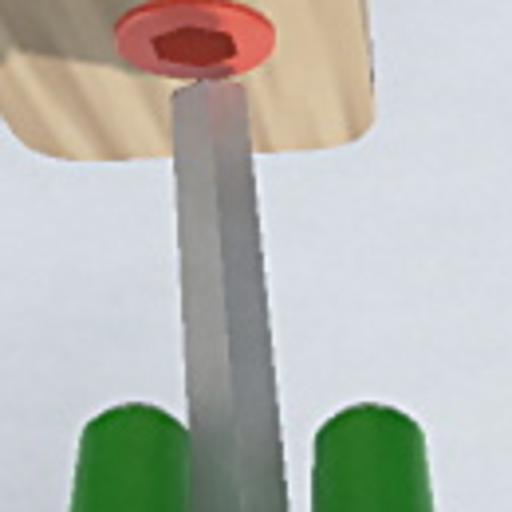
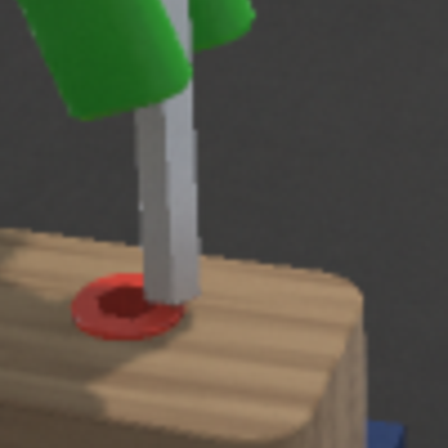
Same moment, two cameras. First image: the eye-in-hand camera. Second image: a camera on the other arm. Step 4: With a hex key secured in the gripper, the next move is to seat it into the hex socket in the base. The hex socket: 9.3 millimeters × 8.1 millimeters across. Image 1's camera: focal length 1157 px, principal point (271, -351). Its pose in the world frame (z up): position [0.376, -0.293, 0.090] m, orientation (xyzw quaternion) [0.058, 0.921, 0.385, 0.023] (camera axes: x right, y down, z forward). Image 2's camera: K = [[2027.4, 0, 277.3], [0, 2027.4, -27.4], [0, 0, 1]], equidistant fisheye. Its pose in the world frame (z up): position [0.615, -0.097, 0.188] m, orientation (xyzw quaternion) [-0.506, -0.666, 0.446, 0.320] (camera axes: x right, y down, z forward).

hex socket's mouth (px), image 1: (194, 47)
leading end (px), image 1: (208, 95)
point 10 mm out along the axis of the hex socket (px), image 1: (190, 151)
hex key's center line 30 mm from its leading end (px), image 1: (235, 446)
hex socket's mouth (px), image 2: (127, 301)
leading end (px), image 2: (172, 294)
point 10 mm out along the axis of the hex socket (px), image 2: (123, 239)
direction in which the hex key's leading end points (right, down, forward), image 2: [0.02, 0.96, 0.28]
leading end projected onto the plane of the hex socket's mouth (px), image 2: (173, 307)
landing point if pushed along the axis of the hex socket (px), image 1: (208, 75)
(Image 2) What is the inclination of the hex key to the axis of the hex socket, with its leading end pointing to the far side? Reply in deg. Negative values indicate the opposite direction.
-7
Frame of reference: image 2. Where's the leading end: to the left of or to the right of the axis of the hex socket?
right
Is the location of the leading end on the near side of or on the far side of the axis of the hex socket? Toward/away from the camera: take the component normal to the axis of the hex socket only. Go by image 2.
near side
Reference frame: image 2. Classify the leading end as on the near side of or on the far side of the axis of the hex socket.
near side
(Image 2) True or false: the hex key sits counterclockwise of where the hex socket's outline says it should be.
False.
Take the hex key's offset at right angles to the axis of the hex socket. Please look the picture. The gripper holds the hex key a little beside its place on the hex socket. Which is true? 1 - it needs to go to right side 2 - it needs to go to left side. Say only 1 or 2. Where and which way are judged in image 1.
2
